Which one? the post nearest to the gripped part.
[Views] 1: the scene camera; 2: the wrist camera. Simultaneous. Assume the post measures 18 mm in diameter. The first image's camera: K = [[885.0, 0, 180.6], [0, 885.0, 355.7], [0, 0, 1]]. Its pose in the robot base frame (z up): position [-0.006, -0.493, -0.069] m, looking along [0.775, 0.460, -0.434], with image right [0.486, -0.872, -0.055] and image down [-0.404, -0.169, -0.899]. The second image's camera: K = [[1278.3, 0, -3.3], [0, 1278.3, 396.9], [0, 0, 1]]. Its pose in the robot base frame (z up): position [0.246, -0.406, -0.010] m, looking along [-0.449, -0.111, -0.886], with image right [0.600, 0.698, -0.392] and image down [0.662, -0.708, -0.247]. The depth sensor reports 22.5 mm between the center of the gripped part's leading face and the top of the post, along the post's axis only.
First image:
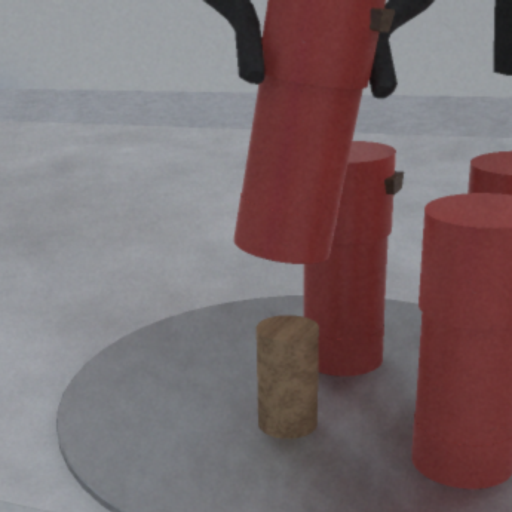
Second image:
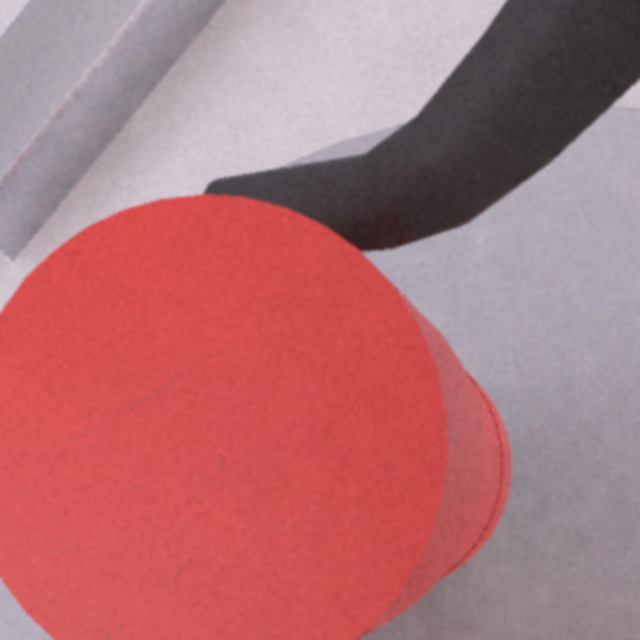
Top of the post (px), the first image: (287, 327)
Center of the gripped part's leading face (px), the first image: (281, 248)
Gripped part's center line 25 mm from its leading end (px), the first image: (297, 160)
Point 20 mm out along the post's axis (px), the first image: (287, 261)
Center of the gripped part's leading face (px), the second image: (377, 465)
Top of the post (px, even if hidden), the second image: (361, 500)
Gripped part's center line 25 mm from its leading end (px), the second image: (334, 459)
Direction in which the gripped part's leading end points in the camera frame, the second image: [0.42, 0.07, 0.90]
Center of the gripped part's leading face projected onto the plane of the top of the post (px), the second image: (400, 501)
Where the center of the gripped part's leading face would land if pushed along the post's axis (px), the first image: (281, 321)
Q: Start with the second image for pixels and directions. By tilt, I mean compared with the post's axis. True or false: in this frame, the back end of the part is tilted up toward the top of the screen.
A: False
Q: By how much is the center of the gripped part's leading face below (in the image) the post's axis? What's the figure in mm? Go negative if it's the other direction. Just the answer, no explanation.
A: 0.5
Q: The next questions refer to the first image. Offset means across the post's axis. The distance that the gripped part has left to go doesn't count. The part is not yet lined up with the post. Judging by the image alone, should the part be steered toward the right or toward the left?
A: Toward the right
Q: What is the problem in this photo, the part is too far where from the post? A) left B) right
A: A
